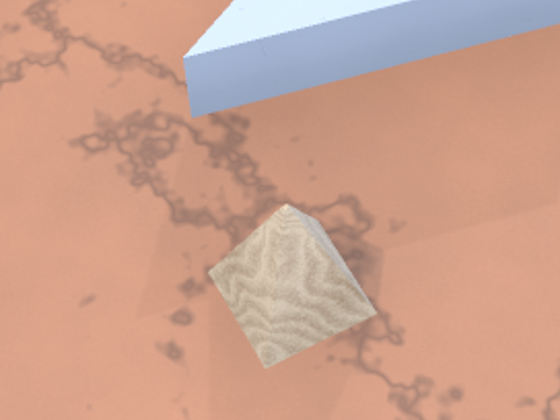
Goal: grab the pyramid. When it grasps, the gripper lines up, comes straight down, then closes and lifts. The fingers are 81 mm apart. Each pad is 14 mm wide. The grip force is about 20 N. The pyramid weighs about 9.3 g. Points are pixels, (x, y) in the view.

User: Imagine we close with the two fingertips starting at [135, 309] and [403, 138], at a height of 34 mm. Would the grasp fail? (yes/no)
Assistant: no
